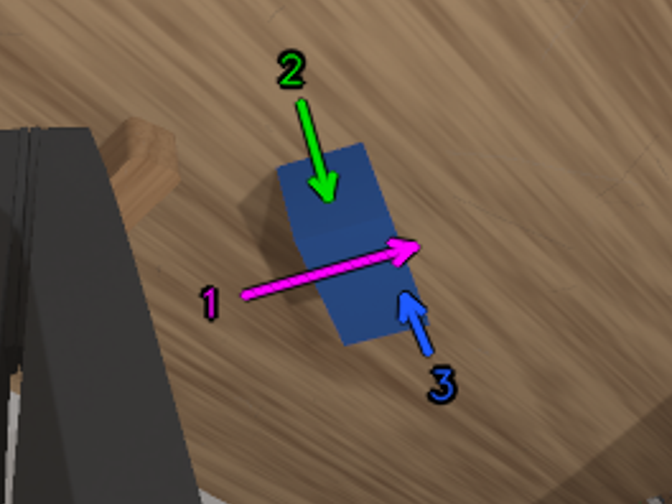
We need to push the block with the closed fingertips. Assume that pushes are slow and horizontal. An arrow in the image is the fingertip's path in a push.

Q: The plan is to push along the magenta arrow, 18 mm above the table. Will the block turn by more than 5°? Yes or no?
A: Yes
